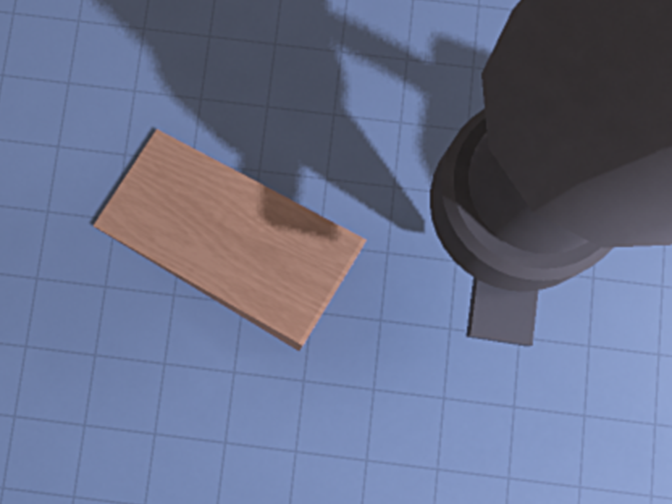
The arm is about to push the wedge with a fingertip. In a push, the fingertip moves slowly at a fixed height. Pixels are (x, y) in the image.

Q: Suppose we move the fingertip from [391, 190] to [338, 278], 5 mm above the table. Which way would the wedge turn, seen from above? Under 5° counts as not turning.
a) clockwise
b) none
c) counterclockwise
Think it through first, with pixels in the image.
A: In the image, it goes mostly down.
The center of mass is at [254, 251].
The push's line passes right of the center of mass.
Pushing down, right of the center of mass, turns it clockwise.
Answer: a
